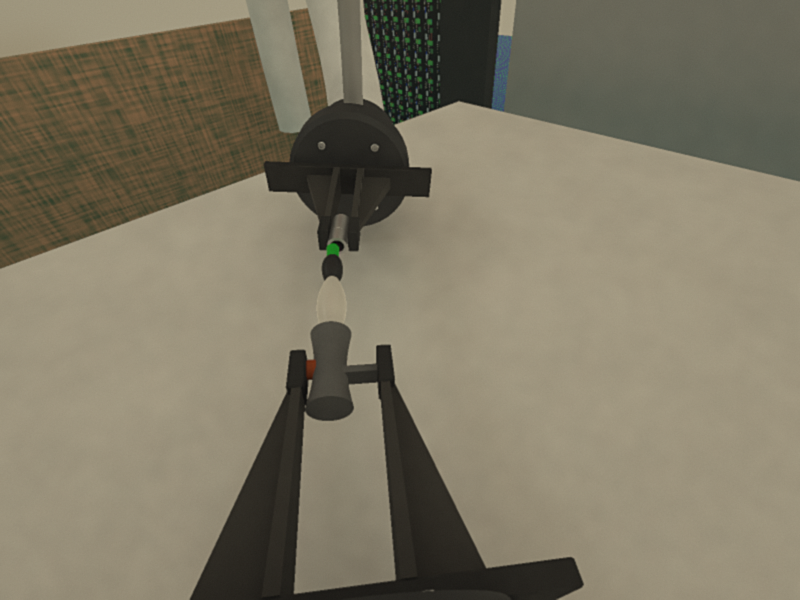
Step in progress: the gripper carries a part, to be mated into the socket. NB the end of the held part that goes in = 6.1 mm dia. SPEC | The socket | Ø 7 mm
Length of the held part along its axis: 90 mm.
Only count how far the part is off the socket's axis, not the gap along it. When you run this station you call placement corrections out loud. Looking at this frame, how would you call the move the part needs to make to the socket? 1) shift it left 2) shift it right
2
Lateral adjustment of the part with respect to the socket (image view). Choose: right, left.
Right
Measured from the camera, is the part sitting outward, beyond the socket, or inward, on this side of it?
Inward
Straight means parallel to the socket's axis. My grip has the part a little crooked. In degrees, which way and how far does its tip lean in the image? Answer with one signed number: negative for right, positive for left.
5.9°
